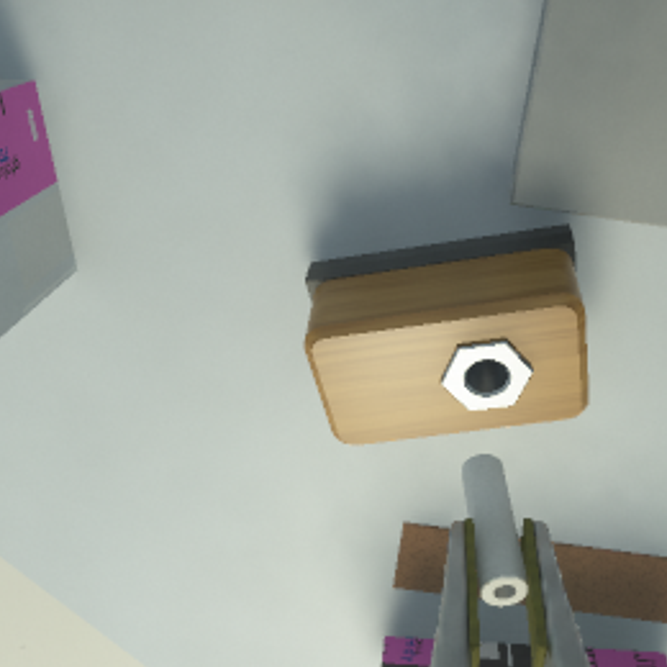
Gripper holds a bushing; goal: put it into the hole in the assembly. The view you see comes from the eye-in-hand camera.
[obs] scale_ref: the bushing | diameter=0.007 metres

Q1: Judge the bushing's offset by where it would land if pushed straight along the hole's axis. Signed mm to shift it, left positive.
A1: -2.1 mm
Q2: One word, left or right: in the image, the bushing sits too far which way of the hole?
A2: left
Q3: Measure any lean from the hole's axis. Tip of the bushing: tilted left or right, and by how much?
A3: Left by 5°
